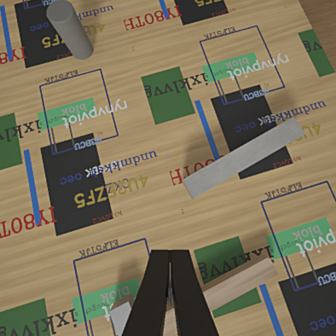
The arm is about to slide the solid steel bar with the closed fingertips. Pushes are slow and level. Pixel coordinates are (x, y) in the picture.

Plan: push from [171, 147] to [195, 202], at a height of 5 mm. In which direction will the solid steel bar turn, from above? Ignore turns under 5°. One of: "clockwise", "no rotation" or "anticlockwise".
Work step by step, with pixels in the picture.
In the picture, it goes mostly down.
The center of mass is at [241, 158].
The push's line passes left of the center of mass.
Pushing down, left of the center of mass, turns it counterclockwise.
Answer: anticlockwise
